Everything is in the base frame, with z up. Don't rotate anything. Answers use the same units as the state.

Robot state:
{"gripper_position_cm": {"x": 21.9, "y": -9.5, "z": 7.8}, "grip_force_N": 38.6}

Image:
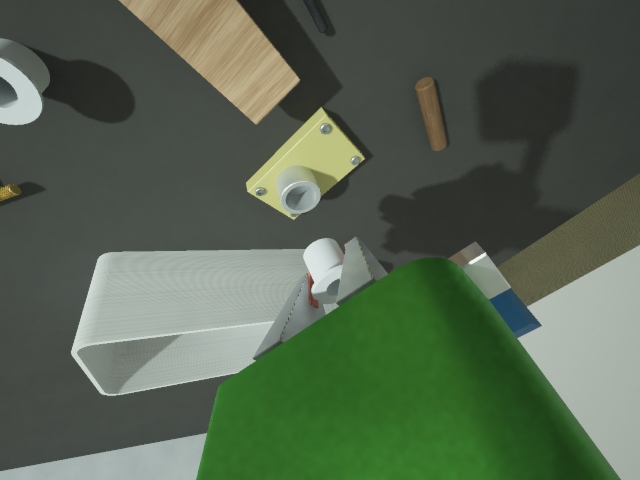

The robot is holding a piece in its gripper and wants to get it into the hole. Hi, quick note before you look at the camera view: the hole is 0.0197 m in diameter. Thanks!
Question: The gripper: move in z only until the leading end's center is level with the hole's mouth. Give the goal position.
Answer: {"x": 21.9, "y": -9.5, "z": 3.4}

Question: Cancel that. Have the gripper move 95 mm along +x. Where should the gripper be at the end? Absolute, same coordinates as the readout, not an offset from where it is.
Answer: {"x": 31.4, "y": -9.5, "z": 7.8}

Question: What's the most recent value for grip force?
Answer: 38.6 N
